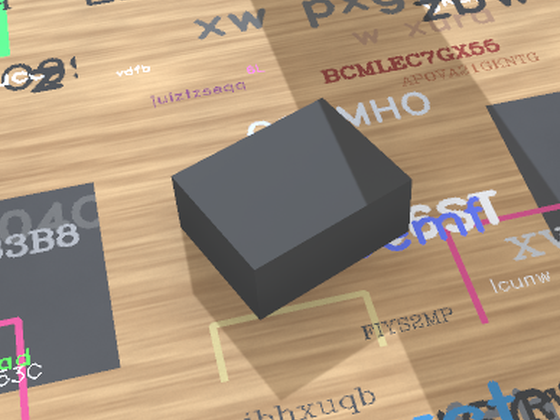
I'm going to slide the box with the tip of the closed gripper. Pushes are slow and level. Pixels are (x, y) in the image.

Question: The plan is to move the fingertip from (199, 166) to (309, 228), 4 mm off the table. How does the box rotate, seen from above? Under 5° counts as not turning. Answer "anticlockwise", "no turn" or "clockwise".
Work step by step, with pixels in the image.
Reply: In the image, it goes mostly right.
The center of mass is at (292, 204). Projected to the push's height, it's at (293, 222).
The push's line passes through the center of mass.
Pushing right, through the center of mass, slides it with almost no turn.
Answer: no turn
